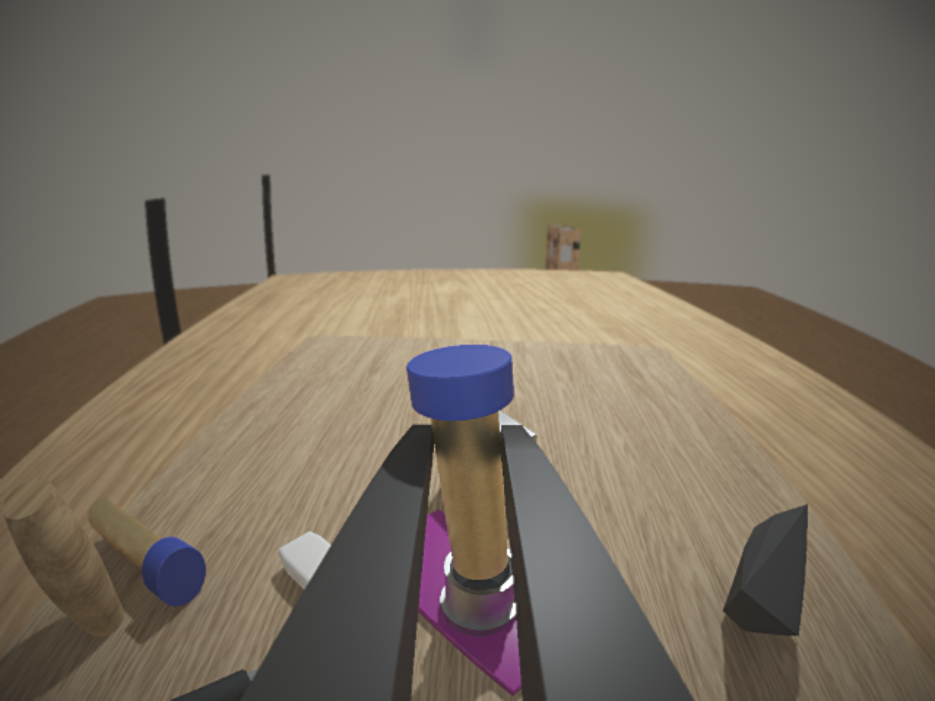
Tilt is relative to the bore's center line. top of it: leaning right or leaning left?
left
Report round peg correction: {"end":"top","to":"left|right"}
{"end":"top","to":"right"}
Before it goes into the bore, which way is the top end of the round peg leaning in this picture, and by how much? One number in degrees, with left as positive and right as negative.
6.5°
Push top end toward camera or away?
toward
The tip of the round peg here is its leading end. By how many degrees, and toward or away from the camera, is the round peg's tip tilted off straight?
3.8 degrees, toward the camera.
